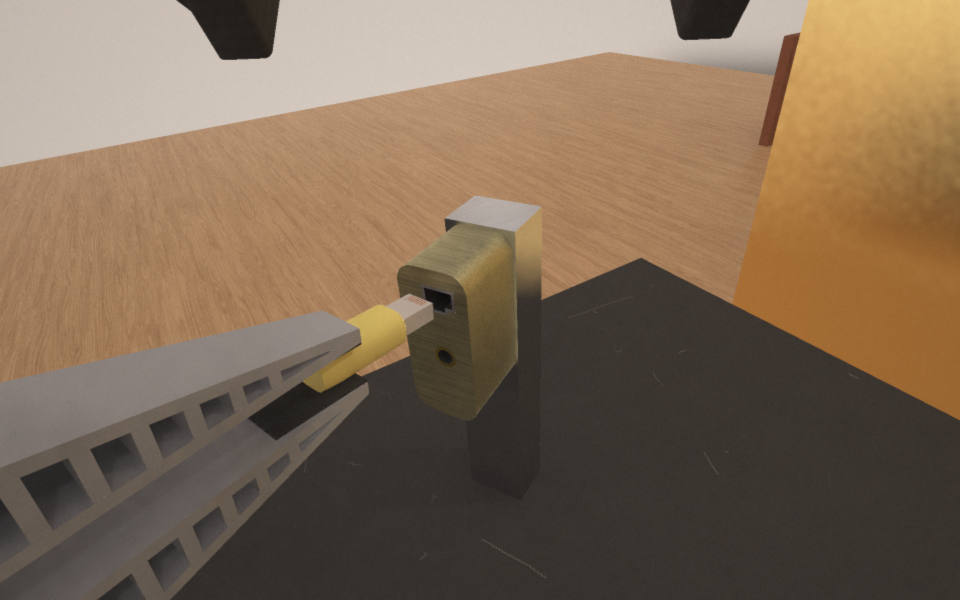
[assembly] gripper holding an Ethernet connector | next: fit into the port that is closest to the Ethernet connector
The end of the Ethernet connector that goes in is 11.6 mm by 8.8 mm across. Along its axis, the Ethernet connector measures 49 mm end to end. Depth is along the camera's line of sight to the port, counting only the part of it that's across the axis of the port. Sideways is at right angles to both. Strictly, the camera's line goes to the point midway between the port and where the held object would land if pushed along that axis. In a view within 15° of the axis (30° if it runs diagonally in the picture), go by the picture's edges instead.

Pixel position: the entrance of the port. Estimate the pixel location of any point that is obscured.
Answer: (438, 298)
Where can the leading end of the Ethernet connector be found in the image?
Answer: (421, 306)
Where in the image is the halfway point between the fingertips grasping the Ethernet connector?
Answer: (346, 352)
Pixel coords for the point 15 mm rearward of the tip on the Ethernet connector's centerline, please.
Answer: (391, 323)
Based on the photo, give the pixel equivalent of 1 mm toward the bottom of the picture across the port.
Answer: 2.7
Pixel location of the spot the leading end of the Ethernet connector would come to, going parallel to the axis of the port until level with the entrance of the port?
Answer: (434, 294)
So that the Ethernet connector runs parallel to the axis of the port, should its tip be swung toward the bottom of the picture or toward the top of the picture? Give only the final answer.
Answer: up
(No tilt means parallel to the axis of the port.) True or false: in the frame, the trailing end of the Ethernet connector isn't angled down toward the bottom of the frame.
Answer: True
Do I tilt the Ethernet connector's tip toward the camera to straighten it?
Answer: No.
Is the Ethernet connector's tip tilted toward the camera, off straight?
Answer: Yes.
